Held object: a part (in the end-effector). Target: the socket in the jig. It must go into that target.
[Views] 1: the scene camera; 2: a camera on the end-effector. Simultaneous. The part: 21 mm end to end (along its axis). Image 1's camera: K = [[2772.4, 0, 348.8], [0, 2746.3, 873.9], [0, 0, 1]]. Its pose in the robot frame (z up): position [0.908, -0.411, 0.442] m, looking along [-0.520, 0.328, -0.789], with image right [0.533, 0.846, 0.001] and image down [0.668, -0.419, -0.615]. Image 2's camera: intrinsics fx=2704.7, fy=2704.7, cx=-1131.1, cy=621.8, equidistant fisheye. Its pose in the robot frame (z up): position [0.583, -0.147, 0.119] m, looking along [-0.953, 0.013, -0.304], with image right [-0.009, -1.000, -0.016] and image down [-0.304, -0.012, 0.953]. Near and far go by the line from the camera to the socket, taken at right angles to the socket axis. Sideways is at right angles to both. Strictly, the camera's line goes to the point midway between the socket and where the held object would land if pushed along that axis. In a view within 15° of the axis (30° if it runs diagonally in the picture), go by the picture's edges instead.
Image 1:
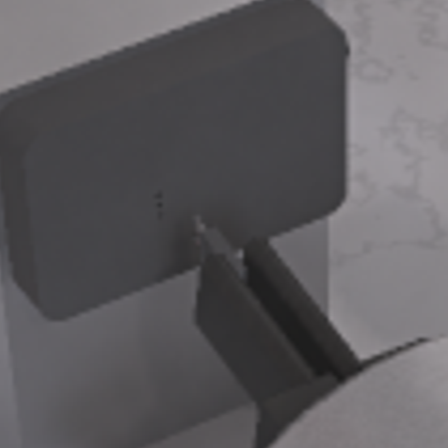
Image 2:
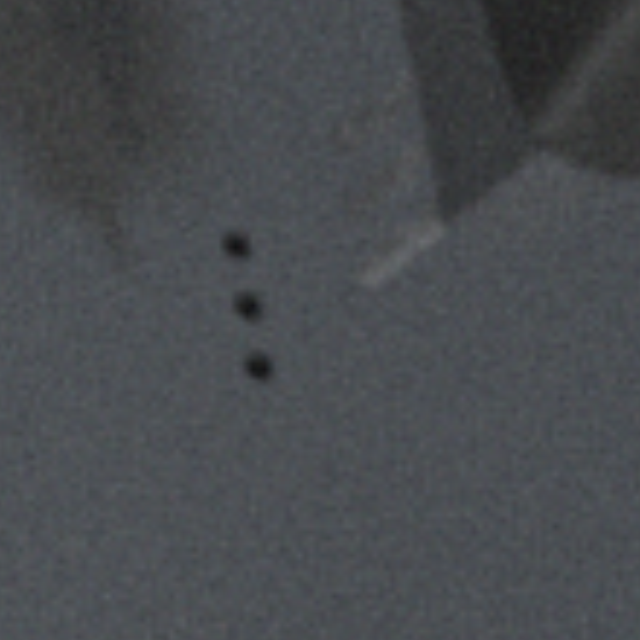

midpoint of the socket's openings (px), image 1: [159, 206]
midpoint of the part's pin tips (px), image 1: [195, 227]
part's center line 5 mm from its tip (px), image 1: [205, 241]
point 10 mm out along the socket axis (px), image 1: [183, 232]
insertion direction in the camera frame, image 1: [-0.53, -0.67, 0.52]
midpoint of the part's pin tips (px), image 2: [356, 206]
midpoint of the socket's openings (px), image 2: [248, 302]
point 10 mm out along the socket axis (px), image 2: [367, 187]
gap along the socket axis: 11.7 mm
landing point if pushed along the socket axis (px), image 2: [215, 340]
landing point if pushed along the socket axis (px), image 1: [166, 196]
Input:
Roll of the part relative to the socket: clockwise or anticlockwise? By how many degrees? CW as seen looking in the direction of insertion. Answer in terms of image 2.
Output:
clockwise, 3°
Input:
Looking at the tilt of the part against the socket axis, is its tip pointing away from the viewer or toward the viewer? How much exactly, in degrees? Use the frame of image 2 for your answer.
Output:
toward, 5°
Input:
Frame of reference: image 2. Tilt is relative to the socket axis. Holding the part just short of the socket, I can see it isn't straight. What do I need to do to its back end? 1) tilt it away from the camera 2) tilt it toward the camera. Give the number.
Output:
2
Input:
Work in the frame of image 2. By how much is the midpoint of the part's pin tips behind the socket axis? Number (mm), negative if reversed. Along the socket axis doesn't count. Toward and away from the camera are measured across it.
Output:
-2.4
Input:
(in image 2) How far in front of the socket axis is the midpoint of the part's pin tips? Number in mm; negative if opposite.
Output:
2.4
